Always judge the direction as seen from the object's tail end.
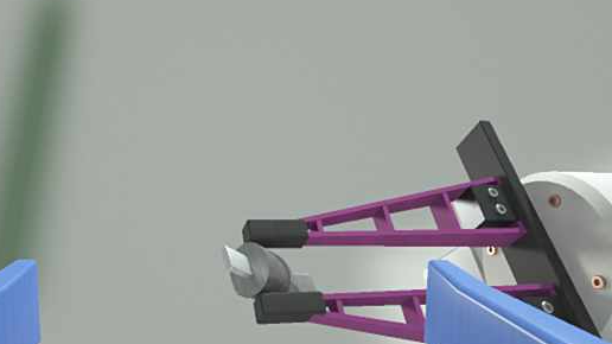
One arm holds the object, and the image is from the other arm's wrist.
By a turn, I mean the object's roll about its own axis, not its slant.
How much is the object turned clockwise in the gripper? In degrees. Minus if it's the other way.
11
